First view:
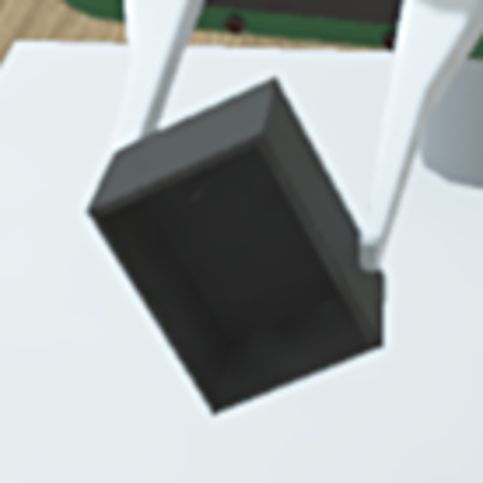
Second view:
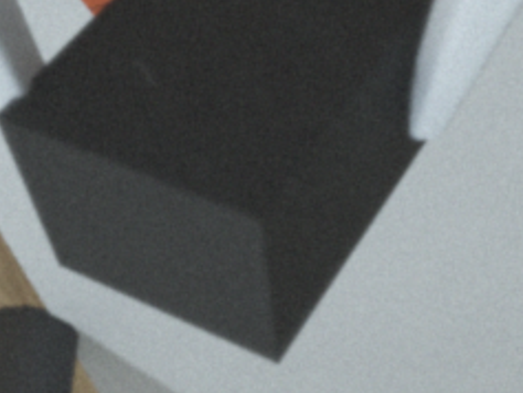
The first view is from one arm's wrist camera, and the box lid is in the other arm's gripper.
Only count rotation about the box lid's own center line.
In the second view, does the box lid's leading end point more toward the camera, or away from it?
away
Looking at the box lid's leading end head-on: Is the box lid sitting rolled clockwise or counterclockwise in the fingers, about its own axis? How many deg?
counterclockwise, 30°
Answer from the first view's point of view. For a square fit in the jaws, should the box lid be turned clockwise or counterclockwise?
clockwise
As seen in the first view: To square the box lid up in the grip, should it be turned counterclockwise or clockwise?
clockwise
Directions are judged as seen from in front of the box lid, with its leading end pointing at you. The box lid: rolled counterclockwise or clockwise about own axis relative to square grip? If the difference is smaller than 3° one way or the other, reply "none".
counterclockwise
